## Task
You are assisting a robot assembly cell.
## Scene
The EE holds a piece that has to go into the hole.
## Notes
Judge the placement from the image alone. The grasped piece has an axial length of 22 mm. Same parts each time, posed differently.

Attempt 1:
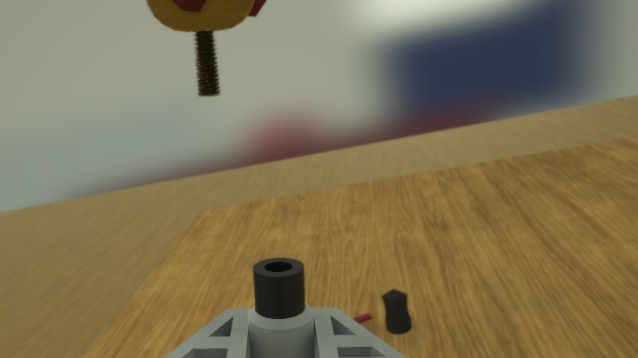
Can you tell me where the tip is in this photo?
[209, 95]

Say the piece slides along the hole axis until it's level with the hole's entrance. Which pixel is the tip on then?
[223, 263]

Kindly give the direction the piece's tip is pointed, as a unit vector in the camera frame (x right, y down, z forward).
[0.04, 0.91, 0.41]

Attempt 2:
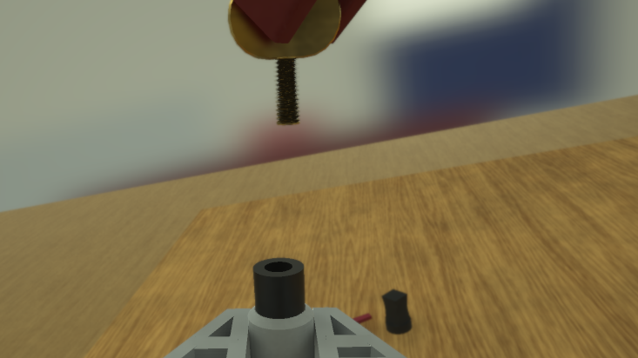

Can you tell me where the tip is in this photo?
[288, 123]

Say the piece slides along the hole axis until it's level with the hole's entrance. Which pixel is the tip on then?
[293, 270]

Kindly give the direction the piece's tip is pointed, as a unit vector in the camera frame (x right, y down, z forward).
[0.05, 0.94, 0.33]

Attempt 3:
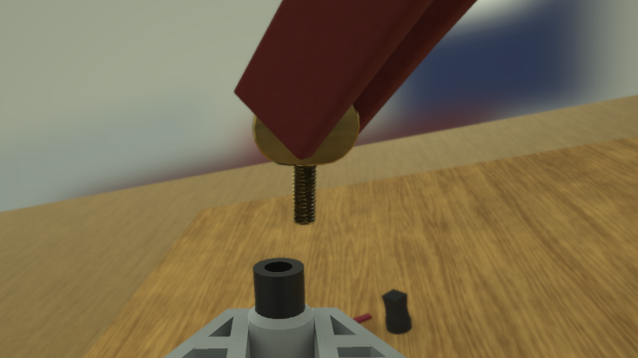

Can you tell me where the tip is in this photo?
[303, 221]

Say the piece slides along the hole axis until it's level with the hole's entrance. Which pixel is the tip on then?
[305, 271]

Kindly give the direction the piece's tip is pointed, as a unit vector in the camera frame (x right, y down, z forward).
[0.01, 0.93, 0.36]

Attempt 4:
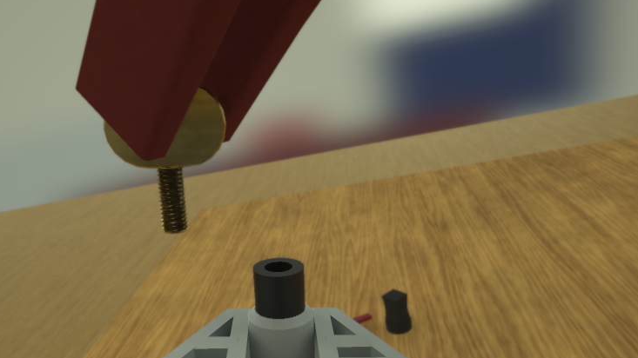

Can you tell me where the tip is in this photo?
[175, 230]

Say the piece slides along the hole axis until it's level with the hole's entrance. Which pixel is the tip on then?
[182, 297]

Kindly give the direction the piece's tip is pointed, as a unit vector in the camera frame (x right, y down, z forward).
[0.02, 0.94, 0.35]

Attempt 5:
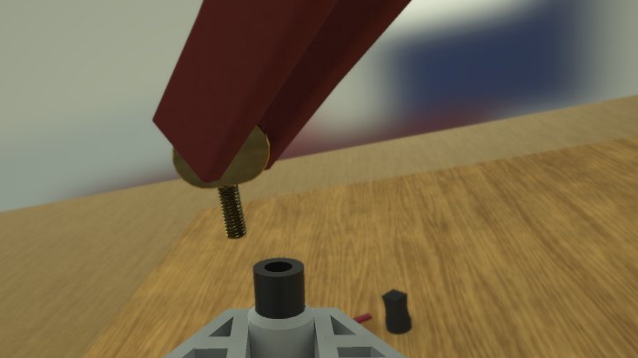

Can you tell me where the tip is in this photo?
[237, 235]

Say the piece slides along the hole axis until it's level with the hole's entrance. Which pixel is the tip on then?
[238, 259]

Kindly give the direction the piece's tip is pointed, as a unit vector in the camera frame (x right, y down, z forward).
[0.15, 0.91, 0.37]
